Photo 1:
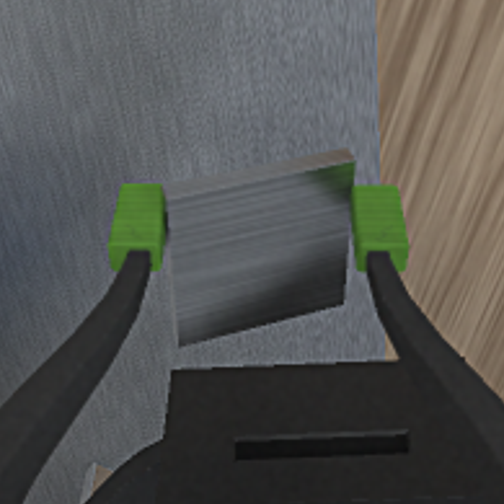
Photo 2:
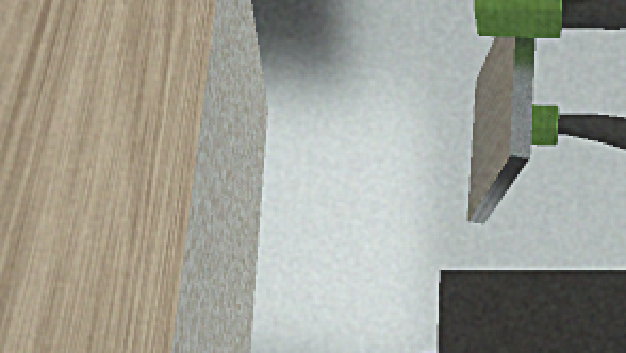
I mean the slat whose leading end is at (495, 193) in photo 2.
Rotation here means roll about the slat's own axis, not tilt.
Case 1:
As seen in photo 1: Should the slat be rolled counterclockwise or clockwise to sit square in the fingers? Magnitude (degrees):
19° clockwise
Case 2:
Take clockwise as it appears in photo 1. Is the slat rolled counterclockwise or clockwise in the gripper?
Counterclockwise
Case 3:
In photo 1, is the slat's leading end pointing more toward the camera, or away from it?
Away
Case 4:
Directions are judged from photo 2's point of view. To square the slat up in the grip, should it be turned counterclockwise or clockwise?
Counterclockwise
